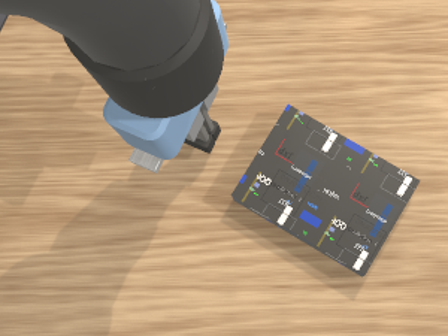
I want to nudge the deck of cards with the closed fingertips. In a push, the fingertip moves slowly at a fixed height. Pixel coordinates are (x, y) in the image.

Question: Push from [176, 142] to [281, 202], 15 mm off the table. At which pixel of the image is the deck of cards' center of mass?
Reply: [325, 190]

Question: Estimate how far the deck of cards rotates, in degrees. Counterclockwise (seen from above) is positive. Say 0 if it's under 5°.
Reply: 17
